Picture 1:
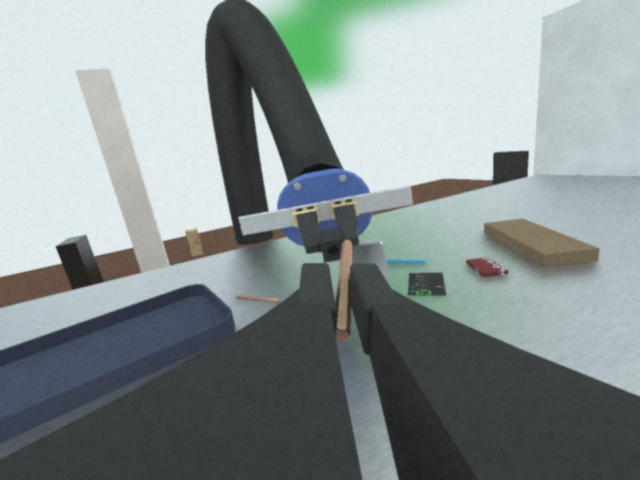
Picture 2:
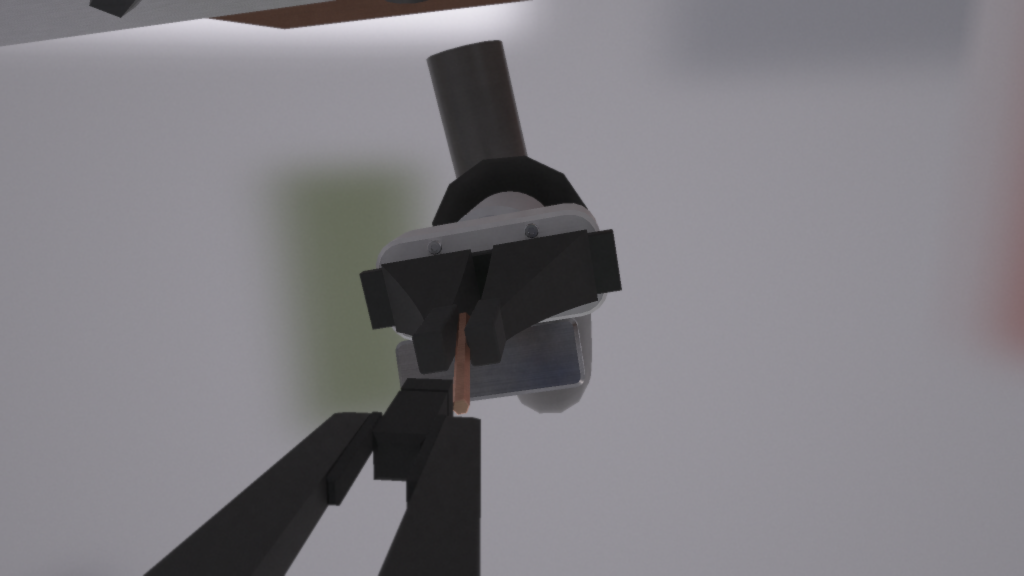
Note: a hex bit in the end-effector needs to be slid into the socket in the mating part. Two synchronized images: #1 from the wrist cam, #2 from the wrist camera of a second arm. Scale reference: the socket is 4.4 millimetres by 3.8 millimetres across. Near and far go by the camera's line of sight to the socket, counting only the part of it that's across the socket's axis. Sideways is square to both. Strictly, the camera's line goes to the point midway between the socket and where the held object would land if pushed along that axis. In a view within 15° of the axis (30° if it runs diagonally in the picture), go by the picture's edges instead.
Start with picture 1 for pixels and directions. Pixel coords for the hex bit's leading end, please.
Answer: [347, 243]
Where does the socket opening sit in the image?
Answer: [333, 250]
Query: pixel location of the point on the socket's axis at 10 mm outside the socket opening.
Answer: [335, 258]
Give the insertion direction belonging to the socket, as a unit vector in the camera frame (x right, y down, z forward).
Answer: [0.01, -0.24, 0.97]
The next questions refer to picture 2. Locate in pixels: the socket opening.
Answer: [430, 398]
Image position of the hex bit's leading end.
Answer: [460, 407]
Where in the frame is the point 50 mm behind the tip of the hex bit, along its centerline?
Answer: [463, 323]
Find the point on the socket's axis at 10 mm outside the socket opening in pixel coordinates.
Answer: [440, 379]
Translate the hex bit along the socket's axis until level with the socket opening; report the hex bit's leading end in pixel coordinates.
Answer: [458, 412]
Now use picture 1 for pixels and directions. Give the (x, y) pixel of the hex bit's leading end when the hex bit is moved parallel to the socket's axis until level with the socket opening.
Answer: [346, 242]
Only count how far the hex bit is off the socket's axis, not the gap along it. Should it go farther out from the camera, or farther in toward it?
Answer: Farther out from the camera, 2 mm.
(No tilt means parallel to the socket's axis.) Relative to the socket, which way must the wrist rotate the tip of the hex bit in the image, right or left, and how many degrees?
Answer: Left, 7.6 degrees
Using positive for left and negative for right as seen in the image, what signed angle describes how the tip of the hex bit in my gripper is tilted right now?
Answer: -7.6°
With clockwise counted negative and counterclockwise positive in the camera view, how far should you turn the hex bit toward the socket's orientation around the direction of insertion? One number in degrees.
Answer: +11.3°
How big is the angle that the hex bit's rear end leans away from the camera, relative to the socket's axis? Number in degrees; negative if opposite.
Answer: 2.0
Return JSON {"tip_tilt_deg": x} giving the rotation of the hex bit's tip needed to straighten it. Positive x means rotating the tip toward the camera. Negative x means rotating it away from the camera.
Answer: {"tip_tilt_deg": -2.0}
